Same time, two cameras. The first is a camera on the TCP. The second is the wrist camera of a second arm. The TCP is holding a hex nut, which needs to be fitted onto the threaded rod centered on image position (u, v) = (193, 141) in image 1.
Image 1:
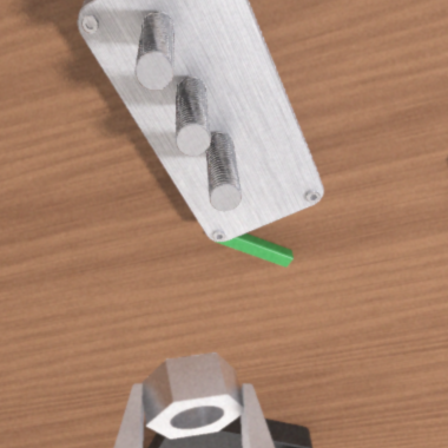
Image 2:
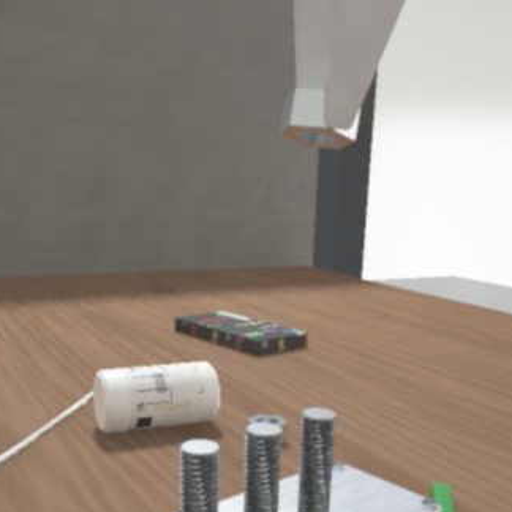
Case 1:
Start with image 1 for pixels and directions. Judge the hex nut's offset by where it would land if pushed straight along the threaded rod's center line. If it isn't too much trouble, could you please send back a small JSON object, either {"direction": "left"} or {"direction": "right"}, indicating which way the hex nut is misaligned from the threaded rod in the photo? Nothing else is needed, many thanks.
{"direction": "left"}
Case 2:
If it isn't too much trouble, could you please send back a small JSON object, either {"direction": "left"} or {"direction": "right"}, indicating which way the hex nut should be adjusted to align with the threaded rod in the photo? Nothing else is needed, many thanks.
{"direction": "right"}
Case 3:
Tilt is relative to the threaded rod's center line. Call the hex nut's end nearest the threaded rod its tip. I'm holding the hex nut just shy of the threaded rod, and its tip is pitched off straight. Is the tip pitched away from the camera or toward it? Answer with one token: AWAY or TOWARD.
TOWARD
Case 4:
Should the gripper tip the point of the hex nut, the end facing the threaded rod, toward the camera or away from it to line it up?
Away from it
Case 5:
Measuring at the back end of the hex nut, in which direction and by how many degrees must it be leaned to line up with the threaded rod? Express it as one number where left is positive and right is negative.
+10°
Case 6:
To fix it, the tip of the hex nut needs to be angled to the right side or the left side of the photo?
It needs to be angled to the right side.
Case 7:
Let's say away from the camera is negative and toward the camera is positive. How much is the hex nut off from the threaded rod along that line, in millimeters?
-11.5 mm
